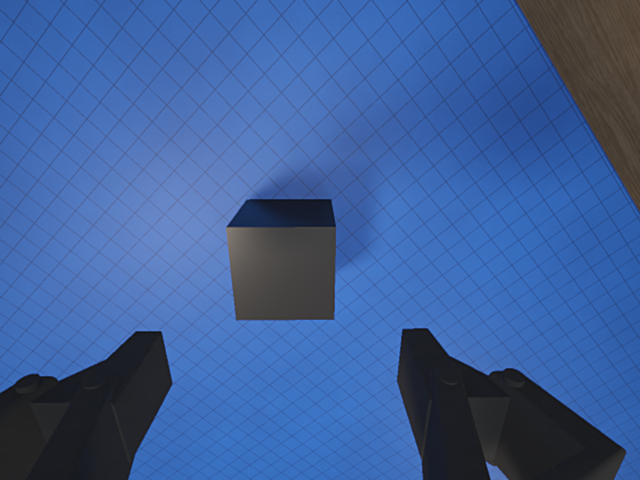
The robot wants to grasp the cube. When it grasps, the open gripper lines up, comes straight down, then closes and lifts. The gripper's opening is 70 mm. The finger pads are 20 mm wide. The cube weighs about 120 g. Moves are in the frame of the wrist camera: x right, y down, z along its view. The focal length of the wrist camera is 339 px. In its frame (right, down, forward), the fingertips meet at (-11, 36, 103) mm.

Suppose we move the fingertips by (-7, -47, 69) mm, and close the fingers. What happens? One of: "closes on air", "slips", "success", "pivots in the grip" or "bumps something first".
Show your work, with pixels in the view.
Open fingertips: (214, 218) and (353, 217)
Their height above the table: 35 mm
Way in: clear.
The fingers overlap it by 16 mm from their tips.
Width at the pads: 50 mm
Once gripped, the pads press on it head-on.
Weight: about 120 g
Center of mass: (287, 255), 23 mm horizontally from the middle of where it's gripped
The pads can hold that.
Answer: success
